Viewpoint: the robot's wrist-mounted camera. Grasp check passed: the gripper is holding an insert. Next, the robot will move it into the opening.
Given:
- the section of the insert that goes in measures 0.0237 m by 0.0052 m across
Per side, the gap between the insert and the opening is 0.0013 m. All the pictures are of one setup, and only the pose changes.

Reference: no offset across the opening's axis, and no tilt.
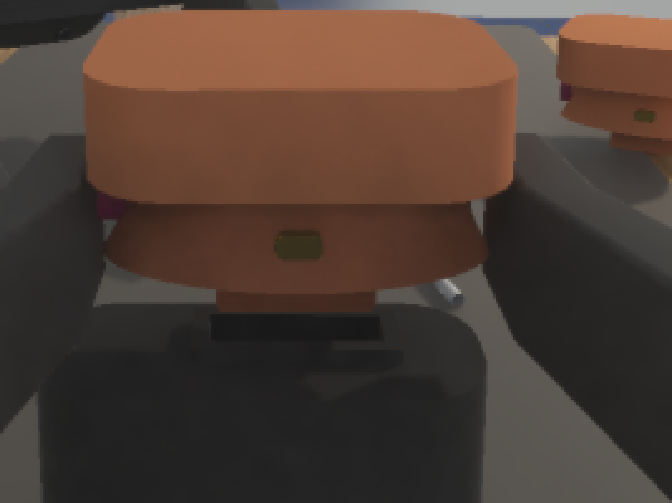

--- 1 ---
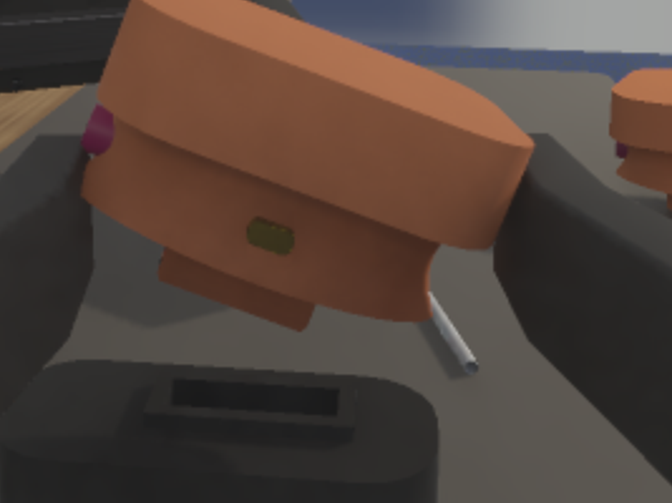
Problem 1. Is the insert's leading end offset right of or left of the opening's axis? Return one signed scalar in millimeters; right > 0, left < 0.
-3.3
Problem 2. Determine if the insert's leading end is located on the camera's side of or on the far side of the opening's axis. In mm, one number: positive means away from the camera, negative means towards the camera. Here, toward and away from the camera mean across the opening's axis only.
0.0
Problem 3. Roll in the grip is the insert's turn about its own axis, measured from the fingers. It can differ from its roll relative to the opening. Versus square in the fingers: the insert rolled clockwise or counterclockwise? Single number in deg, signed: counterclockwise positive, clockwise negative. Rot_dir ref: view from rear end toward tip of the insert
0.6
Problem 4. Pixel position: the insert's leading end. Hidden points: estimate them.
(230, 300)
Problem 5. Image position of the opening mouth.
(252, 396)
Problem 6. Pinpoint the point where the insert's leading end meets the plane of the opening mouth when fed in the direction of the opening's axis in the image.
(230, 396)

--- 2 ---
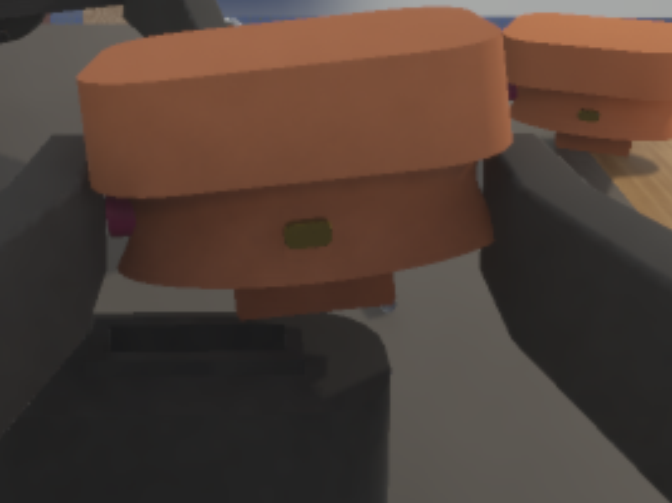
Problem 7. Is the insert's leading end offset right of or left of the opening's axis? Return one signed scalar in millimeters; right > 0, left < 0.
17.9
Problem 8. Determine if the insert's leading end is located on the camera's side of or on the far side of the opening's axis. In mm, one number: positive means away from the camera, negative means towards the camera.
4.0
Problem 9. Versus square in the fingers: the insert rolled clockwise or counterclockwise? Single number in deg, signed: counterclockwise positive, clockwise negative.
-0.3
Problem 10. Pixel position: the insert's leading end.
(316, 306)
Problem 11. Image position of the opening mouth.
(195, 337)
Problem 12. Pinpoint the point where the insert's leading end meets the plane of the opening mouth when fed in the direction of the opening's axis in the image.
(315, 324)

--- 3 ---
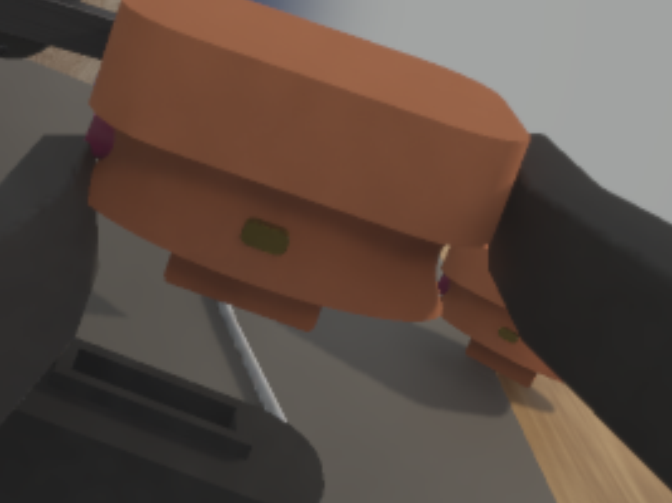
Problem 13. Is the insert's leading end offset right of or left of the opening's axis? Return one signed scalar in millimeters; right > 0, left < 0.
6.4
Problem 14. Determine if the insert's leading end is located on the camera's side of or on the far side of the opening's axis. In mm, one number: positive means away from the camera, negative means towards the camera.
0.7
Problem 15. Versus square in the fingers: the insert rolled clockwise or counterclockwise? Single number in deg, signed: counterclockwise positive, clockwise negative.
-4.3
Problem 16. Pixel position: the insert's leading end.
(238, 300)
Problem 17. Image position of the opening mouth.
(156, 389)
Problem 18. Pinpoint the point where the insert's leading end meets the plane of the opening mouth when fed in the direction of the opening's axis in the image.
(195, 404)
